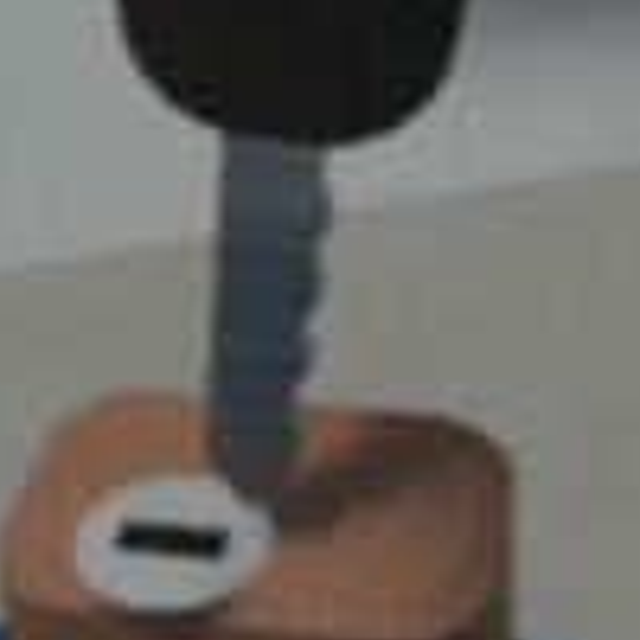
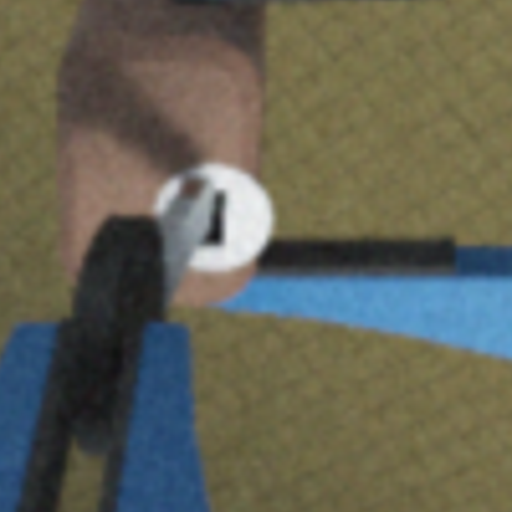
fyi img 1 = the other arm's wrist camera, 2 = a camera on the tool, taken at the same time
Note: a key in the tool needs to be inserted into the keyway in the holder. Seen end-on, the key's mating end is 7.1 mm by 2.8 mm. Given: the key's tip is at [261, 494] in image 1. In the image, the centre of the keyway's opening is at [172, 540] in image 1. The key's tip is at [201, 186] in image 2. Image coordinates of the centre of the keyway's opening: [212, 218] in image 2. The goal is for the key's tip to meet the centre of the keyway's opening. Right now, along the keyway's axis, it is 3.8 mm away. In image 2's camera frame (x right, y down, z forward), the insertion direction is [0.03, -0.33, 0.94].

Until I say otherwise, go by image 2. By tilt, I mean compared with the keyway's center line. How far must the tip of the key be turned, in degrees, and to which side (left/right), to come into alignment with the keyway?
9 degrees, left
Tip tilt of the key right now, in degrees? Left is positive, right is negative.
-9°
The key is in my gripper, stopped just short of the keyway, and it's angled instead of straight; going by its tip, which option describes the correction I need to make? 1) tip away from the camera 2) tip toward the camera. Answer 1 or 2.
2
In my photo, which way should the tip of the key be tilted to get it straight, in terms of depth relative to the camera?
Toward the camera
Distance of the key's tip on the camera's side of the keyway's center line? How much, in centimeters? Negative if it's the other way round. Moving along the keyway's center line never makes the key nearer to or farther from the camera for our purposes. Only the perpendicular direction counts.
+0.58
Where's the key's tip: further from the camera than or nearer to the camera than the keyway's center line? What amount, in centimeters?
0.58 cm nearer
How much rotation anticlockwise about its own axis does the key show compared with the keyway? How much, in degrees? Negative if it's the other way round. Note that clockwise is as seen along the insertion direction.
+2
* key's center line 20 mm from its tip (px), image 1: [278, 218]
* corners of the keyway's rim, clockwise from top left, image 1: [124, 520], [232, 530], [221, 561], [111, 551]
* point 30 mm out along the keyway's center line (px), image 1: [132, 152]
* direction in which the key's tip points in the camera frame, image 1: [-0.09, 0.90, 0.42]
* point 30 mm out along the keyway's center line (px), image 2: [197, 363]
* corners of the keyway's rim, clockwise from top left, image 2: [199, 188], [226, 189], [226, 248], [198, 247]
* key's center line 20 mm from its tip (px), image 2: [160, 261]
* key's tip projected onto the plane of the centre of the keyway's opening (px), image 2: [203, 171]
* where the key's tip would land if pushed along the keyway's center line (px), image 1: [264, 538]
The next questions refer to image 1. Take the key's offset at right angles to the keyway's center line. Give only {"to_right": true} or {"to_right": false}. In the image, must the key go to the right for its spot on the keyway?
{"to_right": false}
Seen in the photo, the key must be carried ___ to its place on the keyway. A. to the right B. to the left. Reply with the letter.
B
